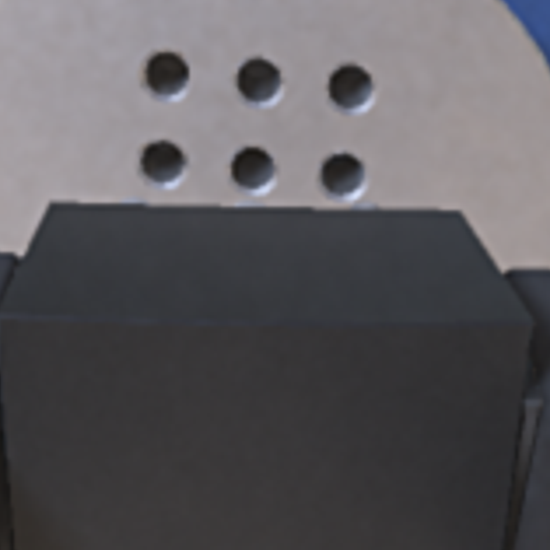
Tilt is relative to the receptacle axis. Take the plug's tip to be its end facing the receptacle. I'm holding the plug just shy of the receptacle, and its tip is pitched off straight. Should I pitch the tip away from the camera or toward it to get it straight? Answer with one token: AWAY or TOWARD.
TOWARD

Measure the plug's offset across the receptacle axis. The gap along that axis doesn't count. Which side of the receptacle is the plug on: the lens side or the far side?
the far side

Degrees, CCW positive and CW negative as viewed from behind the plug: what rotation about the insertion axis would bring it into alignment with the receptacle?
-2°

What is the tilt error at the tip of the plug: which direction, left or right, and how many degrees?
Left, 2°
